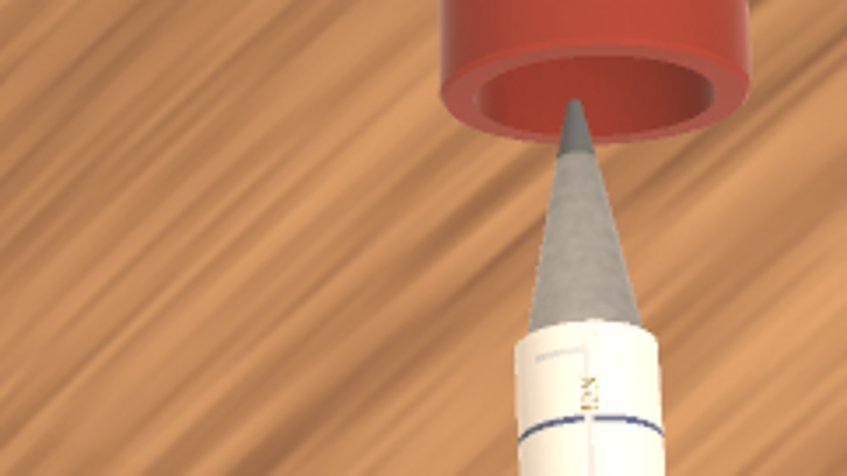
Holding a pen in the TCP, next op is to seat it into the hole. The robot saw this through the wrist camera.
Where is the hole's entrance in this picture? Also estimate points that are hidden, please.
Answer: (595, 98)

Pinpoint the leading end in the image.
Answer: (573, 103)

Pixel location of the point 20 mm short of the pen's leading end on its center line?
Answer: (585, 350)

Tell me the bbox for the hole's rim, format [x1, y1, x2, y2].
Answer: [474, 55, 716, 136]

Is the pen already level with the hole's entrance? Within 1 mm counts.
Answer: Yes

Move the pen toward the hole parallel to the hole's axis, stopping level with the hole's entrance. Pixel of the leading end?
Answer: (573, 100)

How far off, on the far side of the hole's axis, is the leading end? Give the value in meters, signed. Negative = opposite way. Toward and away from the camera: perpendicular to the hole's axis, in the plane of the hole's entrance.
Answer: 0.0002

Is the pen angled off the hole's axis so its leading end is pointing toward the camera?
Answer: No

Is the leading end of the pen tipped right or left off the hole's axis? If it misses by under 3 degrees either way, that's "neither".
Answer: neither

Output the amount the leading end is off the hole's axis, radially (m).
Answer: 0.0016 m
